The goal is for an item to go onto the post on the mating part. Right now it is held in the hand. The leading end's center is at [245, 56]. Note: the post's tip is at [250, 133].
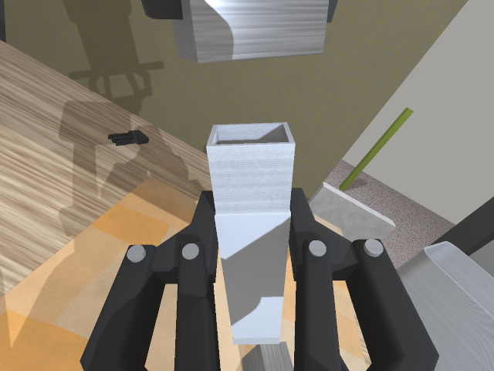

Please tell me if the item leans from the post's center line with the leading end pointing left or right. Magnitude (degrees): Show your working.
Leading end at [245, 56]
10 mm back along its center line: [243, 4]
If it were straight, that would be at [243, 4]
The difference has a component of 0.2 px left
At about 4.59 px/mm, that's 0.2 / 4.59 = 0.0 mm
Its tail end leans asin(0.0 / 10) = 0° that way
Answer: 0 degrees
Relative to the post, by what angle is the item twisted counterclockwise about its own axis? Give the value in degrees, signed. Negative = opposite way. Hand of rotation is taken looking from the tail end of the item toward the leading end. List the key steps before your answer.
Across its leading end, its midline runs from [186, 60] to [296, 52]
Matched to the post, that would run from [186, 59] to [305, 53]
So it's rolled about 24° counterclockwise
Answer: 24
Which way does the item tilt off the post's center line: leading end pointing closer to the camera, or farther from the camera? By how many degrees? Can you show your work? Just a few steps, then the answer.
If it were straight, the item would be seen about 84° from end-on
It's seen about 87° from end-on
Its tail end leans 87 - 84 = 3° farther from the camera, so its leading end points closer to the camera
Answer: closer, 3 degrees
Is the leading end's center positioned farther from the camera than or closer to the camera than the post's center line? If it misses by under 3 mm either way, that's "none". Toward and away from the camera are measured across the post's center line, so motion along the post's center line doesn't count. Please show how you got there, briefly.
Leading end at [245, 56], post at [250, 133]
Gap along the axis ≈ 19.5 mm
Pushed straight on, it lands at [248, 133]
Its miss has a component of 0.0 px closer to the camera
Scale that way ≈ 1.35 px/mm
Offset = 0.0 / 1.35 = 0.0 mm
Answer: none
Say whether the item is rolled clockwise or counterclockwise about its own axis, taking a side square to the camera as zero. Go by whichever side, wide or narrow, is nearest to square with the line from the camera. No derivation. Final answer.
counterclockwise
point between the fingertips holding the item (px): [242, 19]
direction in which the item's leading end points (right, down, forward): [0.04, 0.85, 0.53]
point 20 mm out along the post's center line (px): [247, 54]
